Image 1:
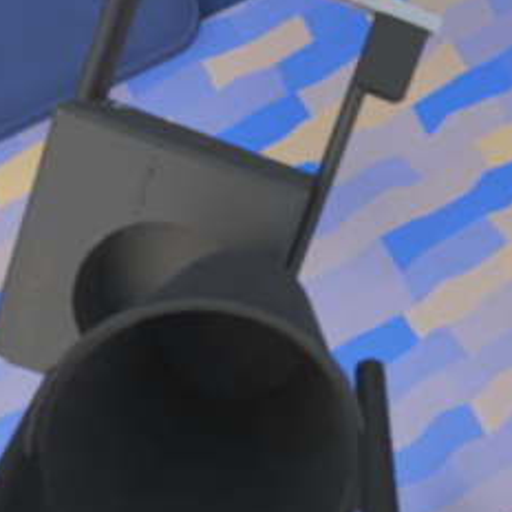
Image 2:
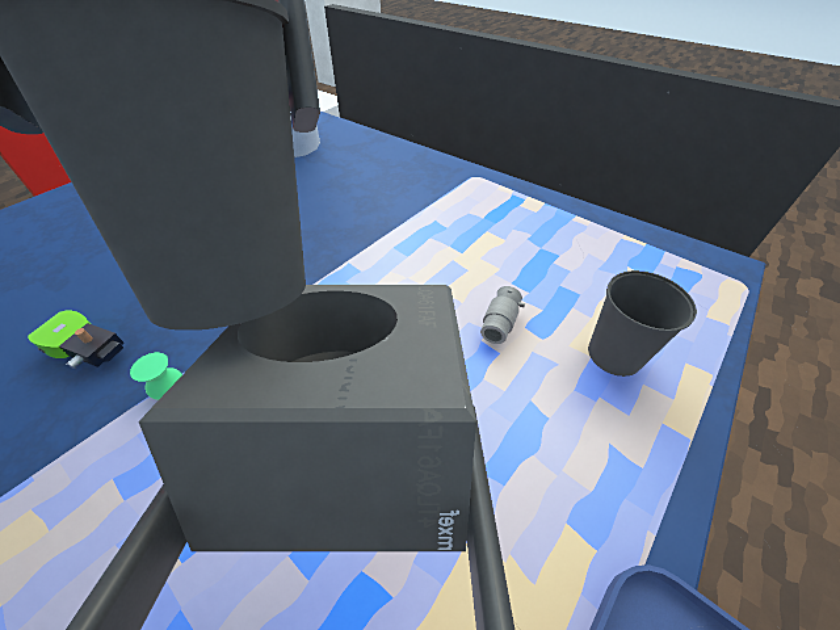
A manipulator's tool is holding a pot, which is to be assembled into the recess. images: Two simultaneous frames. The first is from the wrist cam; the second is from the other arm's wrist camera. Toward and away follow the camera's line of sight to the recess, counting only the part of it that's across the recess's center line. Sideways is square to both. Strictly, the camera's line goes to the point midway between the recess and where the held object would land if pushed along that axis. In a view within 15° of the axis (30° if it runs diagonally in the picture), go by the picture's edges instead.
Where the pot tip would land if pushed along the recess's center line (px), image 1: [242, 312]
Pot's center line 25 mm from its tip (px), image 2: [204, 201]
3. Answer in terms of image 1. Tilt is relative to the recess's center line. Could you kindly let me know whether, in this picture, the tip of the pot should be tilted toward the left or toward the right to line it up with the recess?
The tip should be tilted toward the right.
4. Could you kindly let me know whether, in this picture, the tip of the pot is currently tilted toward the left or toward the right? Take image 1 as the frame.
The tip is tilted toward the left.
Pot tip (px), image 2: [231, 294]
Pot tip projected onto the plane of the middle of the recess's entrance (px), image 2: [239, 329]
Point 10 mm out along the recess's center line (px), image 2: [316, 289]
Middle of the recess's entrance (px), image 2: [320, 320]
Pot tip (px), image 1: [236, 326]
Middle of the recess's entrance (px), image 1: [158, 305]
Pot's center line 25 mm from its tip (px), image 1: [225, 367]
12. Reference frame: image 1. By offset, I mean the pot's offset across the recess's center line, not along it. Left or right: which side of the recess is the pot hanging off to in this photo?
right
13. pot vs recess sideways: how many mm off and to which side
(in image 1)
22 mm, right
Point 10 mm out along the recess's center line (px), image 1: [147, 318]
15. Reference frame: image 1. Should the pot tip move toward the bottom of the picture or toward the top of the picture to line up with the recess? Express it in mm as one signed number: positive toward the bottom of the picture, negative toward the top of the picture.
-2
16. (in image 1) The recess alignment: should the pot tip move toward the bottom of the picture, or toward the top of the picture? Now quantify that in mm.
Up, 2 mm
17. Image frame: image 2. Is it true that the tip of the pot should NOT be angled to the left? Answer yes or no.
no
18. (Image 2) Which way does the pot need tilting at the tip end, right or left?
Left
